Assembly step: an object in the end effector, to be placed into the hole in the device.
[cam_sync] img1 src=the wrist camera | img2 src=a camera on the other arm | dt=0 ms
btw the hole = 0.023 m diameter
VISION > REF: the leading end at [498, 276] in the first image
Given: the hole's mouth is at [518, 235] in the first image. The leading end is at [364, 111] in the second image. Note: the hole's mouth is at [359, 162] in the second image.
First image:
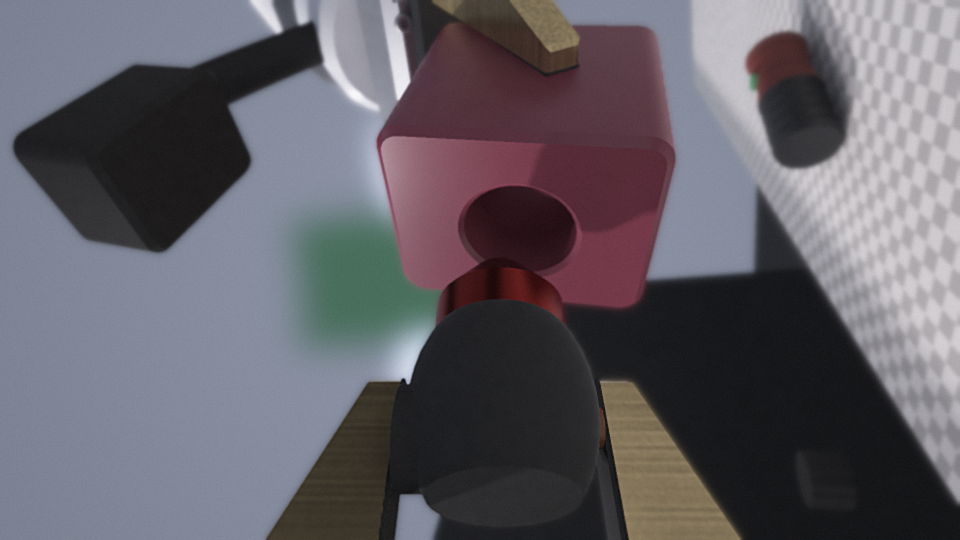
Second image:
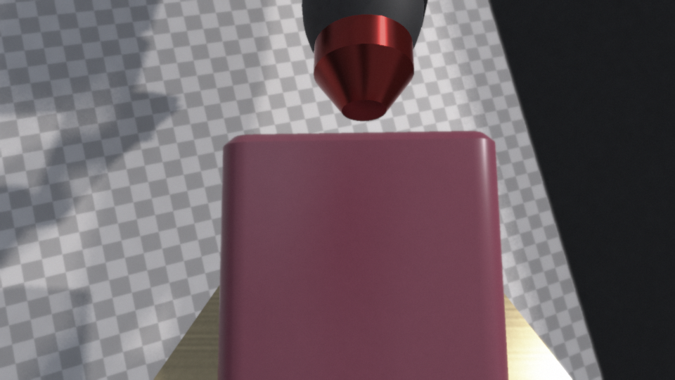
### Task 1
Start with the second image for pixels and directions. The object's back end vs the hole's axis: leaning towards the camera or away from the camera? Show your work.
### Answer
Leading end at [364, 111]
20 mm back along its center line: [362, 33]
If it were straight, that would be at [362, 24]
The difference has a component of 8.0 px away from the camera
At about 2.37 px/mm, that's 8.0 / 2.37 = 3.4 mm
Its back end leans asin(3.4 / 20) = 10° that way, so its leading end points towards the camera
=> Away
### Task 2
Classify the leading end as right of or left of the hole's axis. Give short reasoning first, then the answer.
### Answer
Leading end at [364, 111], hole at [359, 162]
Gap along the axis ≈ 10.8 mm
Pushed straight in, it lands at [365, 160]
Its miss has a component of 5.1 px right
Scale that way ≈ 4.59 px/mm
Offset = 5.1 / 4.59 = 1.1 mm
=> Right
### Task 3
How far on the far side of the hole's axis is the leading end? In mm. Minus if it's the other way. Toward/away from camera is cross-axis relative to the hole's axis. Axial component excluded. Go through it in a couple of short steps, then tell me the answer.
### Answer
The second image: leading end at [364, 111], hole at [359, 162]
The first image: leading end at [498, 276], hole at [518, 235]
Let g be the gap along the axis, d the offset away from the second image's camera, and s the offset to the right in the second image
s ≈ 1.1 mm
In the second image it looks 11.1 mm out along the axis: 0.98 g - 0.17 d = 11.1
In the first image it looks -2.2 mm across the axis (right is positive): 1.0 d + 0.1 s = -2.2
Solving: g = 10.9 mm, d = -2.3 mm
=> -2.3
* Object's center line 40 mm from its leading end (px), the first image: [503, 492]
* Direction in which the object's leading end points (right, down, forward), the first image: [0.01, -0.71, 0.70]
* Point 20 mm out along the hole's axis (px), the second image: [358, 75]
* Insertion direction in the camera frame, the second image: [0.01, 0.99, -0.10]
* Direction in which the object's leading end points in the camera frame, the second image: [0.00, 0.96, -0.27]
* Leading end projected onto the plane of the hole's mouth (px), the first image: [507, 238]
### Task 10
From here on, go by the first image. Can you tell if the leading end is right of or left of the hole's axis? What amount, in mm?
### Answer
Left, 2.2 mm
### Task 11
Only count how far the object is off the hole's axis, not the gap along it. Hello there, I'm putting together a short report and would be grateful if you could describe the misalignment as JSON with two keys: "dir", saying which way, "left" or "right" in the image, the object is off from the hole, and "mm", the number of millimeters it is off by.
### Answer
{"dir": "left", "mm": 2.2}
